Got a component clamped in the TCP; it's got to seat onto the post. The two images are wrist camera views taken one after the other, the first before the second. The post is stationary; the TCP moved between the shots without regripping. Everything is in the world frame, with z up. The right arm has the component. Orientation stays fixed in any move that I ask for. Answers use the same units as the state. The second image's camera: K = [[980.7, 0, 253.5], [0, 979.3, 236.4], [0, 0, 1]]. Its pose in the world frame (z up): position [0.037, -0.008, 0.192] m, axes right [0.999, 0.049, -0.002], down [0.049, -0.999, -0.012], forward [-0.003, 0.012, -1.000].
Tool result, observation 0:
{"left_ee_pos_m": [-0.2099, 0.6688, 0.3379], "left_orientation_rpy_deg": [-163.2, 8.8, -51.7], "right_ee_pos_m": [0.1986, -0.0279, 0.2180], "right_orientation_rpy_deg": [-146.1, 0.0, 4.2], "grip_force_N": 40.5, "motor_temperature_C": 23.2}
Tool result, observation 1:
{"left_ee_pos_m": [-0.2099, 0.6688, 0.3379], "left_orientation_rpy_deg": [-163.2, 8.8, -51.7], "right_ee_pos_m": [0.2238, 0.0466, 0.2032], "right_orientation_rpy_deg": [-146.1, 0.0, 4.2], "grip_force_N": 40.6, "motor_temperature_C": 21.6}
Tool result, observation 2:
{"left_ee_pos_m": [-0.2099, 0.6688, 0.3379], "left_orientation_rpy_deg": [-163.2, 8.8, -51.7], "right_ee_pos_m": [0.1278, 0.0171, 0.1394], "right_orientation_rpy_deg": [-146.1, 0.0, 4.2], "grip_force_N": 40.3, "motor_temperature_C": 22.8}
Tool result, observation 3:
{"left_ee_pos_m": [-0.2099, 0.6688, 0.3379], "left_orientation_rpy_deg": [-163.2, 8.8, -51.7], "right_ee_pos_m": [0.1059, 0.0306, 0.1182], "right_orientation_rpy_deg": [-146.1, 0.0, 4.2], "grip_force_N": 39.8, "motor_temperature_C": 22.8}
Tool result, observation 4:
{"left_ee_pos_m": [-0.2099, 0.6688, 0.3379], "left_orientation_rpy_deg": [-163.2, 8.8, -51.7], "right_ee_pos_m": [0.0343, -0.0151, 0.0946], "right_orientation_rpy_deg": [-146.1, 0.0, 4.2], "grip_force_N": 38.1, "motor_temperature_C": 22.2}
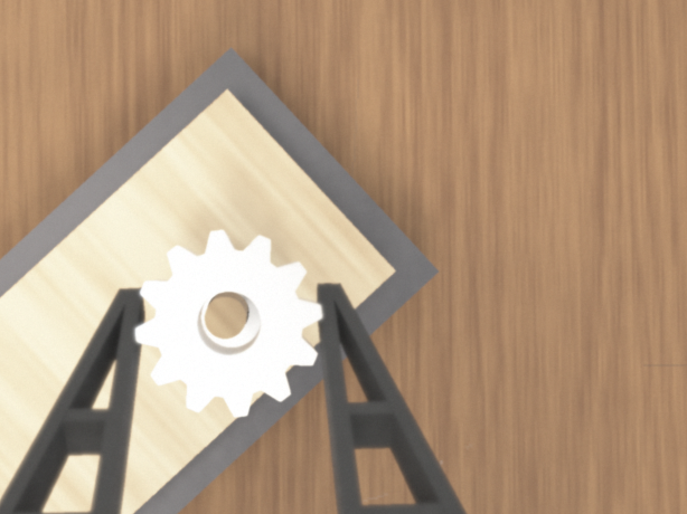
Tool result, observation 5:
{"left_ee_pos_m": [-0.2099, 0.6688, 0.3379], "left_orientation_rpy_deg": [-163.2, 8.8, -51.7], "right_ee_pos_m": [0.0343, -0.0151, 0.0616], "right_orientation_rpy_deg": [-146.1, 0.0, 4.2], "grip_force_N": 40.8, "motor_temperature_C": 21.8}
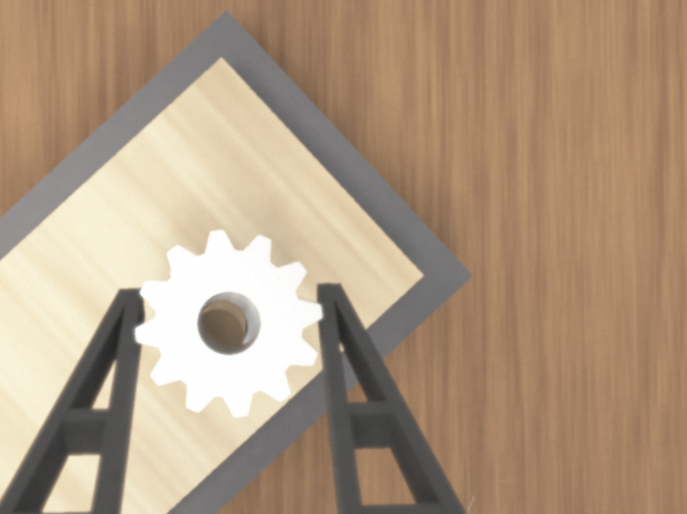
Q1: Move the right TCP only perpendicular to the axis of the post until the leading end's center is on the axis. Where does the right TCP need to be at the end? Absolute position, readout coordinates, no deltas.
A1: [0.0324, -0.0179, 0.0616]
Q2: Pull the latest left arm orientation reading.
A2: [-163.2, 8.8, -51.7]
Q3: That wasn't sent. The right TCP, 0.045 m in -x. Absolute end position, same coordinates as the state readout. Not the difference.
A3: [-0.0107, -0.0151, 0.0616]
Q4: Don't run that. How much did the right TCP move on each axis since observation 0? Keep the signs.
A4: [-0.1643, 0.0128, -0.1564]
